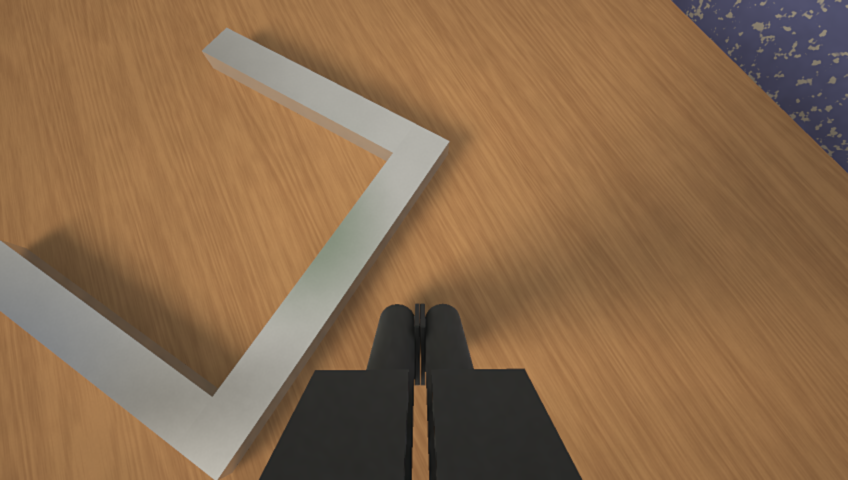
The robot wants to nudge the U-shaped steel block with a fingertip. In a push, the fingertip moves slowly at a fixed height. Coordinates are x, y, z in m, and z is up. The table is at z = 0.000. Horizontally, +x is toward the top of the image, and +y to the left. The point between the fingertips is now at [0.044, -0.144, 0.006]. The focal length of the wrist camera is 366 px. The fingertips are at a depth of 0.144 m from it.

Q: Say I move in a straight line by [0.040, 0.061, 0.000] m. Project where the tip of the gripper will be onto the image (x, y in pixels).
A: [278, 233]

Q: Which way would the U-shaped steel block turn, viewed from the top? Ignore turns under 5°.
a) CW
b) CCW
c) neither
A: c

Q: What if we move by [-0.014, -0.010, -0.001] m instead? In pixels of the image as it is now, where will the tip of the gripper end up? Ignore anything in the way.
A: [446, 368]
